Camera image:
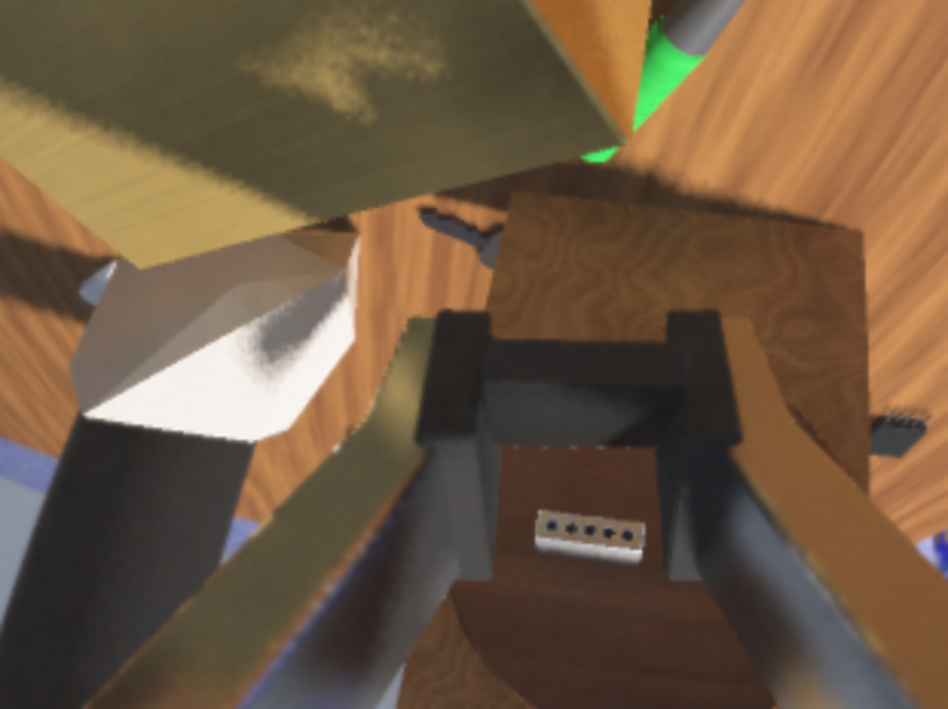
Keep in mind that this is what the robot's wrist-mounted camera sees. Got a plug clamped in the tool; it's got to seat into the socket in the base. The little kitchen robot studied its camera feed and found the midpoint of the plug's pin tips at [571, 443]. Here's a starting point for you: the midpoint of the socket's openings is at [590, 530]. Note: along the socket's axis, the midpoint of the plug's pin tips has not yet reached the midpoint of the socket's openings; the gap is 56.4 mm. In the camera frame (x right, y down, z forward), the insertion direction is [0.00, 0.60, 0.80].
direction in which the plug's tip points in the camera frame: [-0.05, 0.44, 0.90]
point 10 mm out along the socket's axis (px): [590, 514]
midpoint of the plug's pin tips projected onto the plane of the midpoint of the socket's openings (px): [573, 557]
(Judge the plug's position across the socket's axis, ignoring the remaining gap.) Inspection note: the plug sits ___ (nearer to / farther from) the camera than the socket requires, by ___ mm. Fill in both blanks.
Nearer to, 5 mm
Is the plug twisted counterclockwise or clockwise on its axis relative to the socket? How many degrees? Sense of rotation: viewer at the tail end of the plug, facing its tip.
counterclockwise, 8°
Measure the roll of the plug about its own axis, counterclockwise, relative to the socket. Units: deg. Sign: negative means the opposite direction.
8
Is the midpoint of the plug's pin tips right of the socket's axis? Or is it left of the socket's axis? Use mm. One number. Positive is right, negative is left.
-3
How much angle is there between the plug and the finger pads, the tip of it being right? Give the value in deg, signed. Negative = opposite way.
-3
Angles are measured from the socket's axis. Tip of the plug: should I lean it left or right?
Right.
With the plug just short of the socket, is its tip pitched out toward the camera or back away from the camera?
Back away from the camera
